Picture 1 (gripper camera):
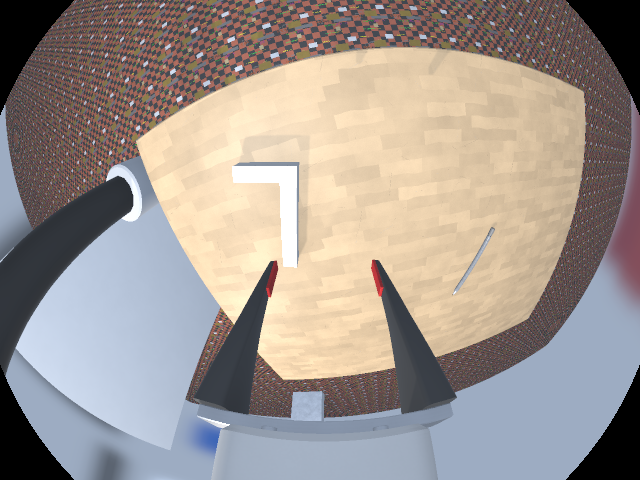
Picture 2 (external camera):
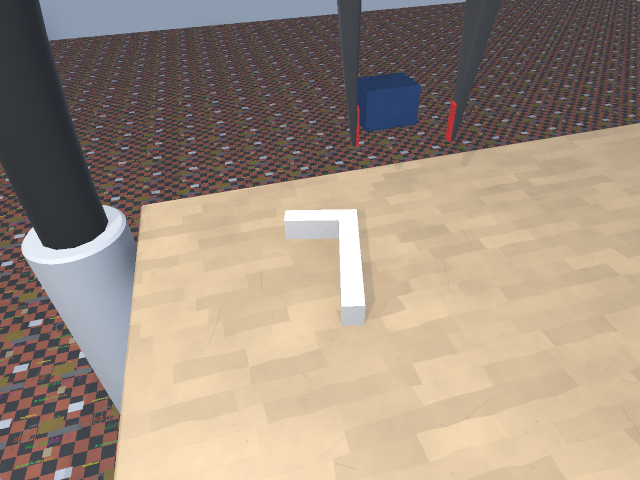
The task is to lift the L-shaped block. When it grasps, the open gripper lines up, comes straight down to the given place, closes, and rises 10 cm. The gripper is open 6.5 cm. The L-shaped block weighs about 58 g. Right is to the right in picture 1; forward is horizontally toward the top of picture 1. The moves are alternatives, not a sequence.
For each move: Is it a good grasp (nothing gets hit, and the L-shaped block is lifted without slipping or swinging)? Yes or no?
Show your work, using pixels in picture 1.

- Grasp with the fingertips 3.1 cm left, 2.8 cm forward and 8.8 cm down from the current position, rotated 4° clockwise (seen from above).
Open fingertips: (261, 185) and (326, 187)
Their height above the table: 2.4 cm
Way in: clear.
Between the pads: nothing. They close 0.3 cm short of it.
Answer: No

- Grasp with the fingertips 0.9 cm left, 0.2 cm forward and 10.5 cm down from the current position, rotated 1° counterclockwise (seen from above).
Open fingertips: (287, 205) and (345, 203)
Their height above the table: 0.7 cm
Way in: a finger hits the L-shaped block at (284, 213).
Answer: No

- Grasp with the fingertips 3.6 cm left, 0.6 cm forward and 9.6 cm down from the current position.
Open fingertips: (261, 204) and (321, 203)
Their height above the table: 1.6 cm
Way in: clear.
The fingers overlap it by 0.5 cm from their tips.
Width at the pads: 1.7 cm
Once gripped, the pads press on it head-on.
Weight: about 58 g
Center of mass: (281, 205), 1.0 cm horizontally from the middle of where it's gripped
The pads can hold that.
Answer: Yes

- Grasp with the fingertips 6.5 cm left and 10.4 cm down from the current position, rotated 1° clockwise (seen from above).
Open fingertips: (239, 207) and (294, 205)
Their height above the table: 0.8 cm
Way in: a finger hits the L-shaped block at (294, 207).
Answer: No

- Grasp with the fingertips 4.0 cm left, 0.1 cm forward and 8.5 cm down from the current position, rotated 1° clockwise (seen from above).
Open fingertips: (255, 212) and (317, 212)
Their height above the table: 2.7 cm
Way in: clear.
Between the pads: nothing. They close 0.6 cm short of it.
Answer: No

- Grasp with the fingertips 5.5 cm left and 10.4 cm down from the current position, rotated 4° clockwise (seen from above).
Open fingertips: (247, 205) and (303, 207)
Their height above the table: 0.8 cm
Way in: clear.
The fingers overlap it by 1.3 cm from their tips.
Width at the pads: 1.6 cm
Once gripped, the pads press on it head-on.
Weight: about 58 g
Center of mass: (281, 205), 1.0 cm horizontally from the middle of where it's gripped
The pads can hold that.
Answer: Yes

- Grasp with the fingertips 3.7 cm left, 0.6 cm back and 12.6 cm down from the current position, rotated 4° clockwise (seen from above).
Open fingertips: (267, 203) and (319, 205)
Their height above the table: -1.3 cm
Way in: a finger hits the table at (263, 210).
Answer: No
